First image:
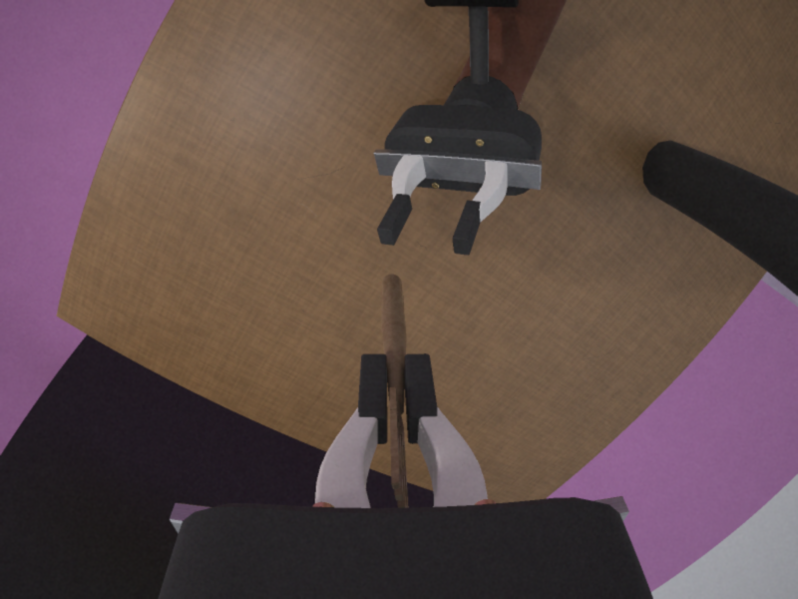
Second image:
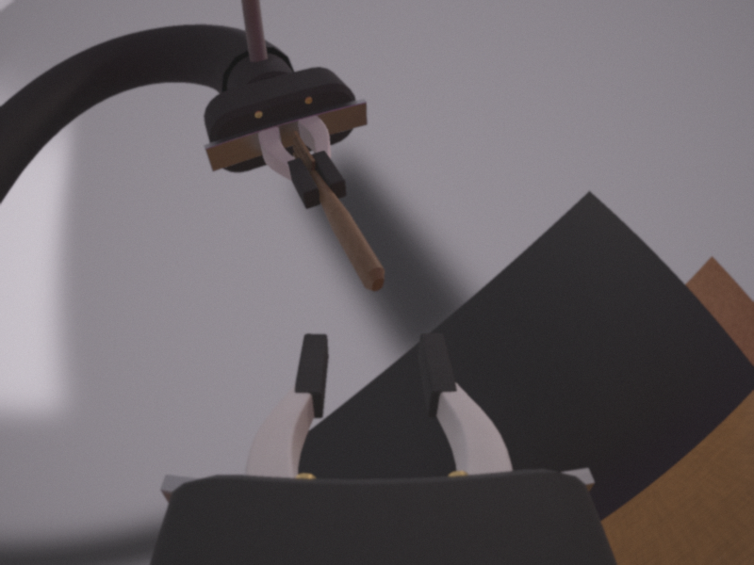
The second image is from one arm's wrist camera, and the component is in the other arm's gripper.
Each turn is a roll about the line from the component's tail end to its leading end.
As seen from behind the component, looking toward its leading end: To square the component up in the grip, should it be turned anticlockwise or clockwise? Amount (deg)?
9° clockwise

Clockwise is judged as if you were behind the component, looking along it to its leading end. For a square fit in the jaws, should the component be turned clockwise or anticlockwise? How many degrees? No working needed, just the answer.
9° clockwise

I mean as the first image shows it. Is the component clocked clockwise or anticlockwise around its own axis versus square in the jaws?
Anticlockwise

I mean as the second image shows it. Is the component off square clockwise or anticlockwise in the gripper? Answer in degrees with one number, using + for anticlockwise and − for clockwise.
-9
